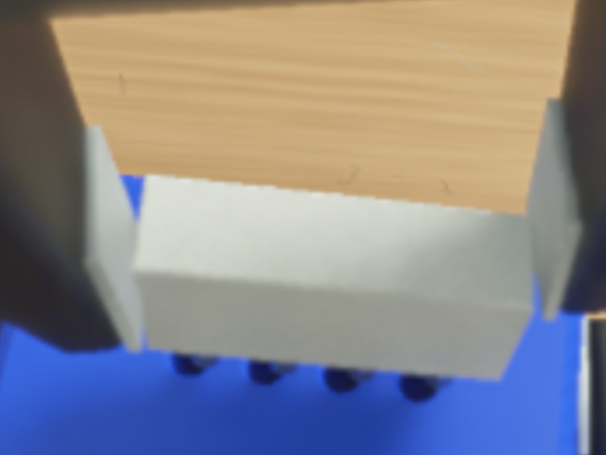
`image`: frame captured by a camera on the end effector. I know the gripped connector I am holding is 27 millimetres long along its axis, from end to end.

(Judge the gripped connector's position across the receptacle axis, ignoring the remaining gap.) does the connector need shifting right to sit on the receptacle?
no
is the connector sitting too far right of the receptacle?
yes
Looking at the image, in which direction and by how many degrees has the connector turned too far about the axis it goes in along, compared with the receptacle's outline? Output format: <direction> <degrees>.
counterclockwise 4
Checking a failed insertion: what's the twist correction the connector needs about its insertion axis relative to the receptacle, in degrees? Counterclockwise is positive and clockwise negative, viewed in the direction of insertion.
-4°
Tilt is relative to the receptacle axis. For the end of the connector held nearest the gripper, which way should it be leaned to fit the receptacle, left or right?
left
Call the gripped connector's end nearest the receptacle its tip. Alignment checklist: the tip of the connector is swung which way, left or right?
left
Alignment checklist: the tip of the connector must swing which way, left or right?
right
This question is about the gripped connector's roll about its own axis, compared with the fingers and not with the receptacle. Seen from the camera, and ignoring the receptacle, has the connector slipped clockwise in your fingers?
Yes
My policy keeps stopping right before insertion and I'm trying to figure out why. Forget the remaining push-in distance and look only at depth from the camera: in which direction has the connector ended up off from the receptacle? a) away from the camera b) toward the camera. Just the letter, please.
b
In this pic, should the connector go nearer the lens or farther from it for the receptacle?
Farther
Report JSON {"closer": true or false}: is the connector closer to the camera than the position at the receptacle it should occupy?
{"closer": true}
